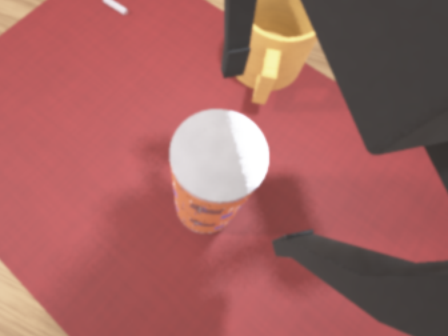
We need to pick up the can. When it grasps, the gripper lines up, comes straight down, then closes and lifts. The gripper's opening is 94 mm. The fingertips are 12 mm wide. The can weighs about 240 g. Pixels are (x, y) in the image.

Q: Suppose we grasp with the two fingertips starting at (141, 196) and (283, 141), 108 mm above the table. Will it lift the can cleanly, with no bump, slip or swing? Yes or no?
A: Yes
